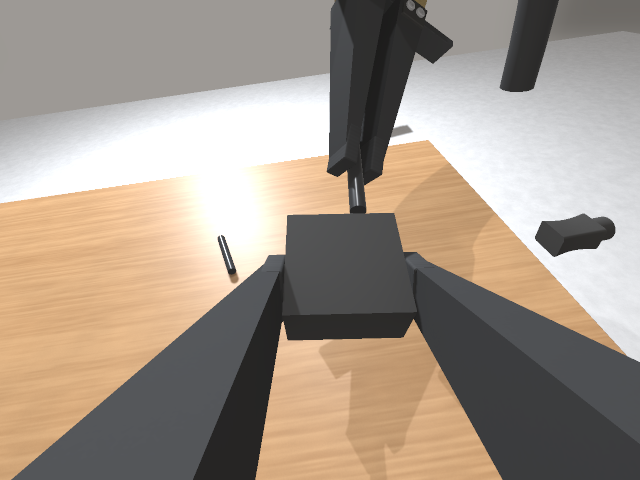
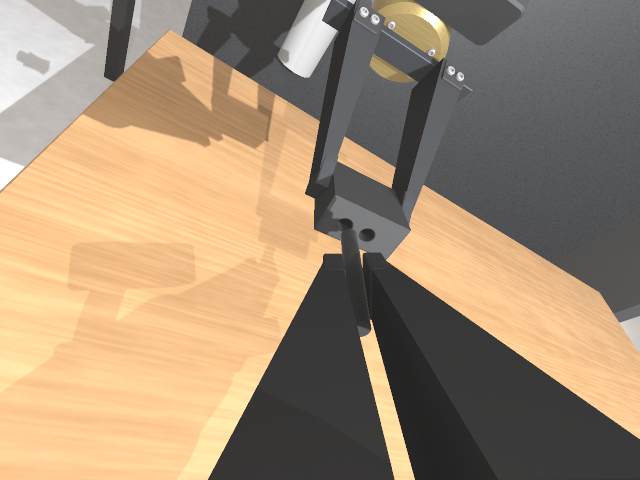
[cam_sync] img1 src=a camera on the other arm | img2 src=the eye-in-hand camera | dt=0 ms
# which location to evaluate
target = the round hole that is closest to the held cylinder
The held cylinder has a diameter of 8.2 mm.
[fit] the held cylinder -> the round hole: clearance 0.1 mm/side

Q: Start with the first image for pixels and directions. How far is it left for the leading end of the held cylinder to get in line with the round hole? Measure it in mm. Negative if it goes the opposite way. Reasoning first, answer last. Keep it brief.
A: Leading end at (358,211), round hole at (361,230)
Gap along the axis ≈ 10.6 mm
Pushed straight in, it lands at (360,227)
Its miss has a component of 0.8 px left
Scale that way ≈ 2.17 px/mm
Offset = 0.8 / 2.17 = 0.4 mm
Answer: -0.4
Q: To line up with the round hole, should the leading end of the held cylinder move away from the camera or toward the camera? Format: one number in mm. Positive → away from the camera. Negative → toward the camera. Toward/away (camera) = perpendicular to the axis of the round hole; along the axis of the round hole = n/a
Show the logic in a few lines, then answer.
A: The first image: leading end at (358,211), round hole at (361,230)
The second image: leading end at (348,235), round hole at (344,225)
Let g be the gap along the axis, d the offset away from the first image's camera, and s the offset to the right in the first image
s ≈ -0.4 mm
In the first image it looks 9.4 mm out along the axis: 0.77 g - 0.63 d = 9.4
In the second image it looks 5.1 mm out along the axis: 0.56 g + 0.57 d - 0.6 s = 5.1
Solving: g = 10.6 mm, d = -1.9 mm
Answer: 1.9
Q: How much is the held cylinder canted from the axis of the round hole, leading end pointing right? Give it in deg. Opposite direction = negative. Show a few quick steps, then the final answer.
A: Leading end at (358,211)
30 mm back along its center line: (354,169)
If it were straight, that would be at (352,170)
The difference has a component of 2.2 px right
At about 1.87 px/mm, that's 2.2 / 1.87 = 1.2 mm
Its back end leans asin(1.2 / 30) = 2° that way, so its leading end points left
Answer: -2
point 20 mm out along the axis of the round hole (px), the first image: (357,199)
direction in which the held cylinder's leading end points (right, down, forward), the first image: [-0.01, 0.80, -0.60]
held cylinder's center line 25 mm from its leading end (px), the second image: (352,267)
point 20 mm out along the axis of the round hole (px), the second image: (347,249)
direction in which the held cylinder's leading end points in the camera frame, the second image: [0.02, -0.56, 0.83]
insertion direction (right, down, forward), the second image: [0.00, -0.59, 0.81]
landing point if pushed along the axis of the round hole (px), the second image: (347,223)
